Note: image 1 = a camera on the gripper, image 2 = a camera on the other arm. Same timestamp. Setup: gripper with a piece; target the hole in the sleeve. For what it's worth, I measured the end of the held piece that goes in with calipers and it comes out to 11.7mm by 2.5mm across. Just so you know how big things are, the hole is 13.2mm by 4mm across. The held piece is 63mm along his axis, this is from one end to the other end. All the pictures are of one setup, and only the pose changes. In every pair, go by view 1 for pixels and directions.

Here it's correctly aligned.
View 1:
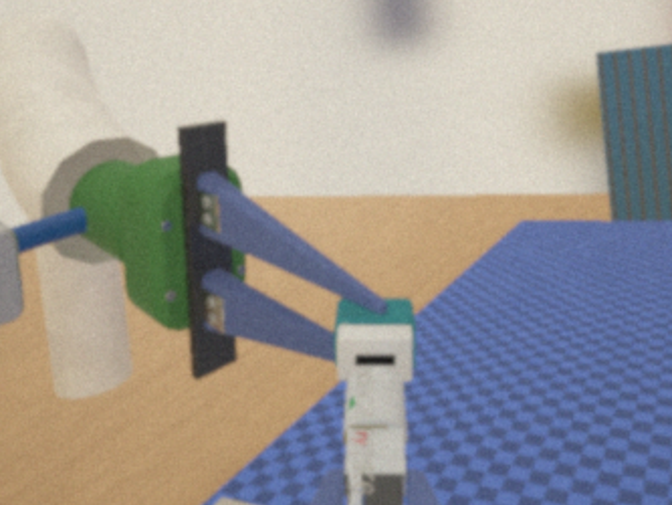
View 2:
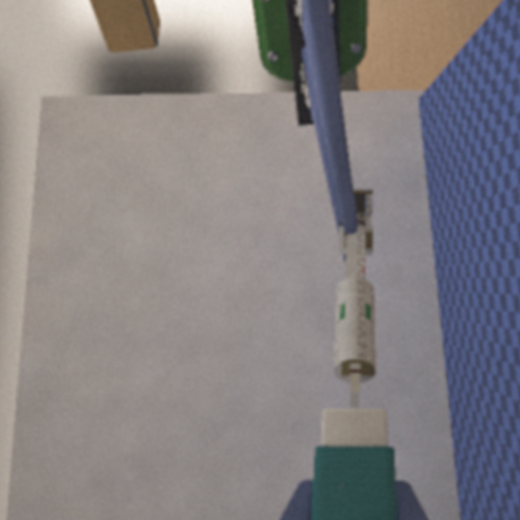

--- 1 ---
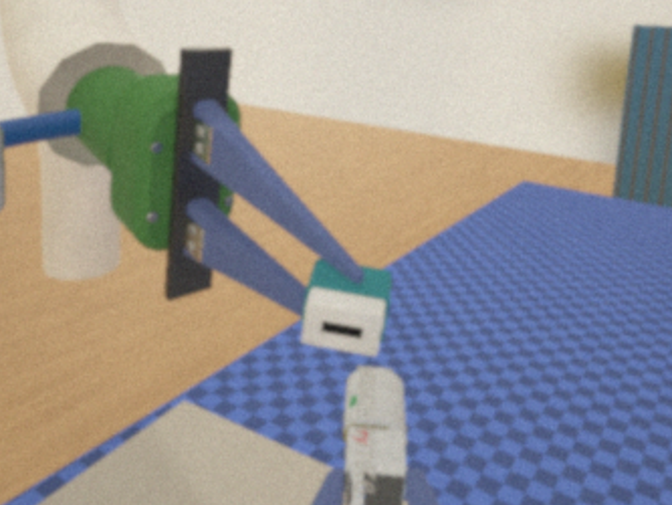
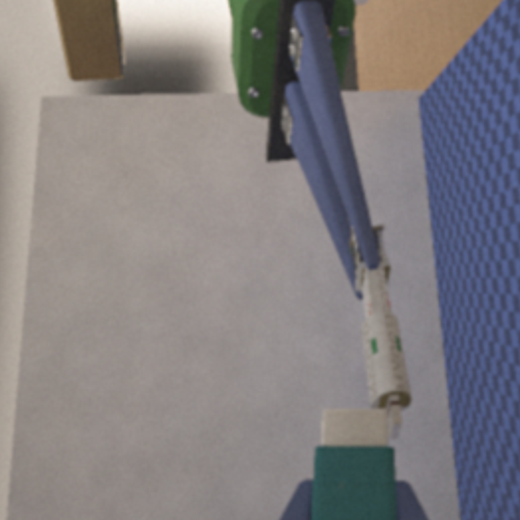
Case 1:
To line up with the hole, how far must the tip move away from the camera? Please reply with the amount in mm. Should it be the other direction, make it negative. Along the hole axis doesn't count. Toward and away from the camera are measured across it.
-11.6
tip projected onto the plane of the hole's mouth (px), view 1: [375, 366]

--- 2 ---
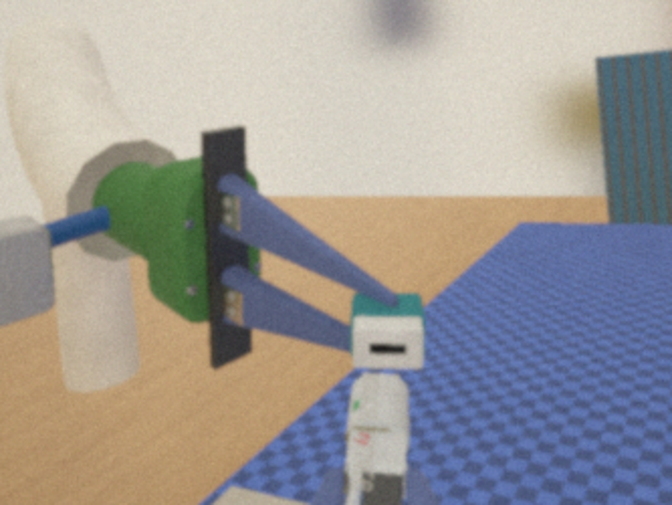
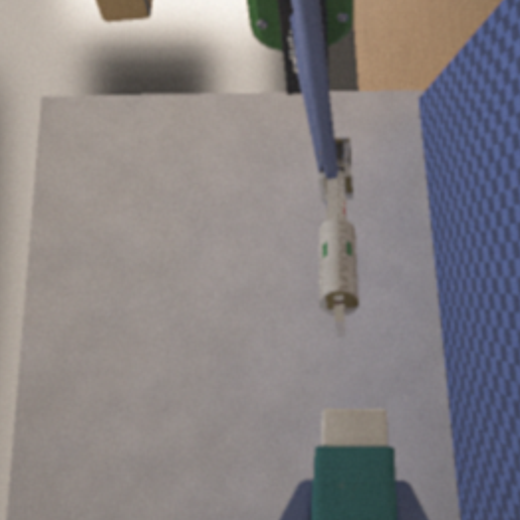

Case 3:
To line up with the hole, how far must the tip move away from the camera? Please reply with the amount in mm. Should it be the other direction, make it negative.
4.3
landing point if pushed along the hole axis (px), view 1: [380, 337]
